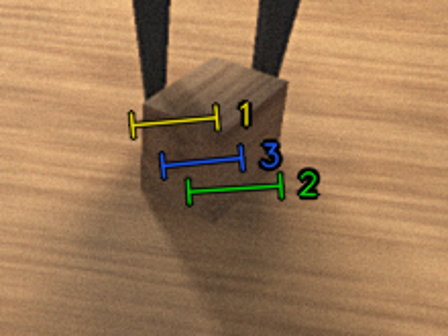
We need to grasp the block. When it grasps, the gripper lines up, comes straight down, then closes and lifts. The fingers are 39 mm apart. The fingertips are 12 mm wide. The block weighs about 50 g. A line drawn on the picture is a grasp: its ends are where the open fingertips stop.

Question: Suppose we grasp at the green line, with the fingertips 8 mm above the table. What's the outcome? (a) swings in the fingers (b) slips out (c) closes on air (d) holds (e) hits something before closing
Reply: e
